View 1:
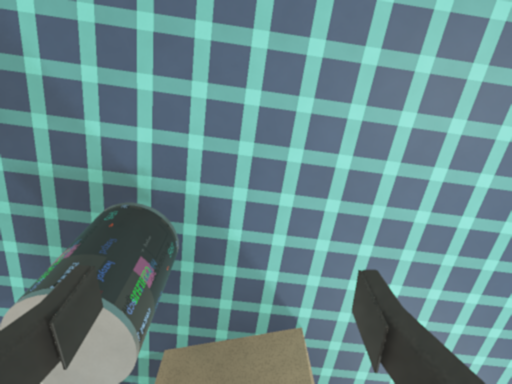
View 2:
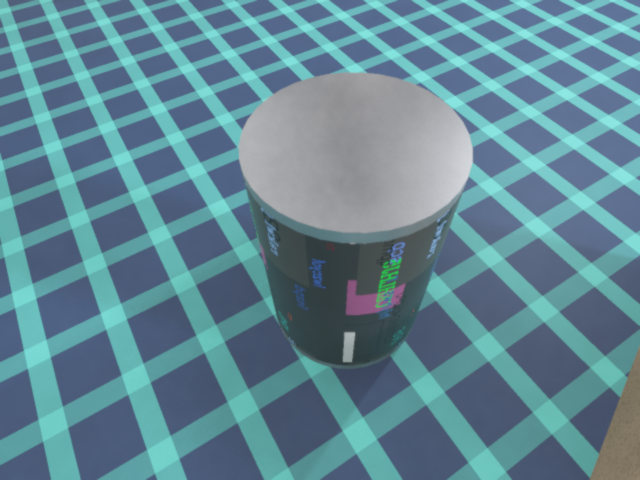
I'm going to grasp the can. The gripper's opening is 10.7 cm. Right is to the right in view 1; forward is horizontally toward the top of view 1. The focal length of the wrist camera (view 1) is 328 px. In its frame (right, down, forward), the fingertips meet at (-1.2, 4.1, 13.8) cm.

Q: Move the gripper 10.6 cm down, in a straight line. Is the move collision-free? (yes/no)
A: yes

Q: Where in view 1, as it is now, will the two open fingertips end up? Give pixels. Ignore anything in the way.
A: (164, 189) and (313, 191)

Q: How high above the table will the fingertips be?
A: 2.7 cm
